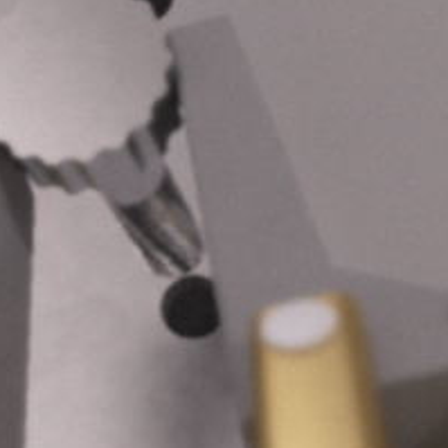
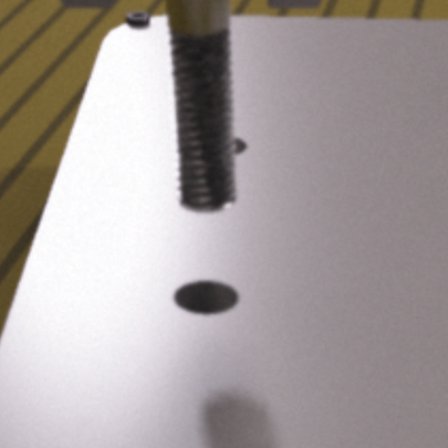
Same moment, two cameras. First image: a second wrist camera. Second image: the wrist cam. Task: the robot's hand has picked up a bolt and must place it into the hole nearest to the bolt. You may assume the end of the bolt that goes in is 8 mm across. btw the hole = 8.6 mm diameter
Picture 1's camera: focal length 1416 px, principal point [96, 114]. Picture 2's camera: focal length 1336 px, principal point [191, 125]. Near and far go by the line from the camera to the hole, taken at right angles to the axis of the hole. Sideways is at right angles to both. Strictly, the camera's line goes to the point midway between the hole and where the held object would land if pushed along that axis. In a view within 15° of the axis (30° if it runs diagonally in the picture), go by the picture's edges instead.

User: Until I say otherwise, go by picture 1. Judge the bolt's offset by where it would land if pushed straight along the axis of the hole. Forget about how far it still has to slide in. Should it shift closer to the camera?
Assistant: Yes

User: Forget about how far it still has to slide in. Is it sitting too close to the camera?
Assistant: No

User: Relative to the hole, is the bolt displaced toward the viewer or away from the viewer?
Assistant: Away from the viewer

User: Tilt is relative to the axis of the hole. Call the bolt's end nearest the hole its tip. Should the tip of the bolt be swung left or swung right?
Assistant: It should be swung left.
